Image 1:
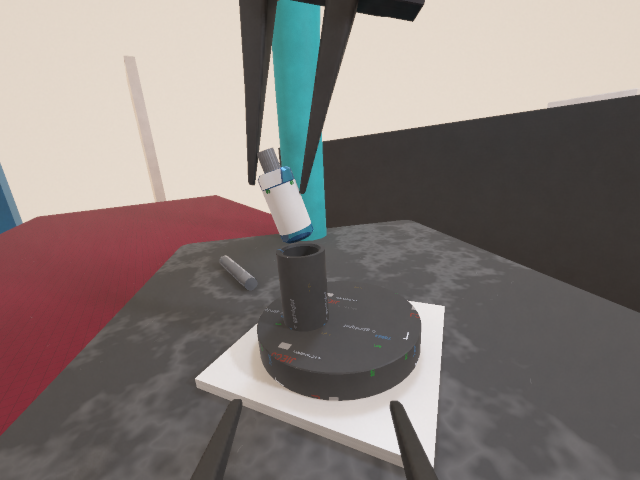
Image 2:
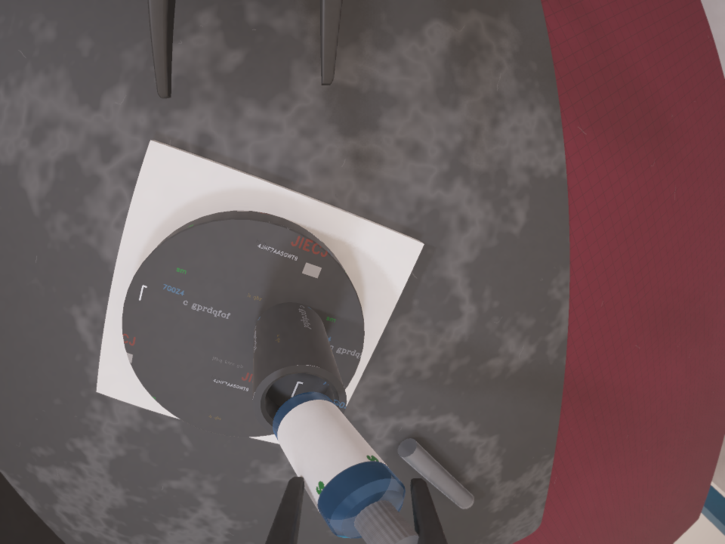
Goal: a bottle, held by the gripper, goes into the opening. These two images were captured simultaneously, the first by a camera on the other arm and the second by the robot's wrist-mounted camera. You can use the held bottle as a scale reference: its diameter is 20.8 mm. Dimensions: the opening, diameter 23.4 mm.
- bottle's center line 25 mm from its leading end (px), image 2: x=338, y=468
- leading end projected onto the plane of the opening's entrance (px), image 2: x=299, y=400
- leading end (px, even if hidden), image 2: x=302, y=416
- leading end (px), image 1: x=299, y=237
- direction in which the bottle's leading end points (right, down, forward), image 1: [0.34, 0.90, 0.27]
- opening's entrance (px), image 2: x=300, y=404
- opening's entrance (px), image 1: x=300, y=249
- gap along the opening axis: 8 mm
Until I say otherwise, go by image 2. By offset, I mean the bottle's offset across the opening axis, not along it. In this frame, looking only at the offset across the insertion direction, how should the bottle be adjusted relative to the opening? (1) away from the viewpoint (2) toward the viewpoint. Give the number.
1
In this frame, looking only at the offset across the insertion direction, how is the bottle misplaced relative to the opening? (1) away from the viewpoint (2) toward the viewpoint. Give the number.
2
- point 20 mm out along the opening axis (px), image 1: x=297, y=219
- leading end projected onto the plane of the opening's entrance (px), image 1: x=300, y=250
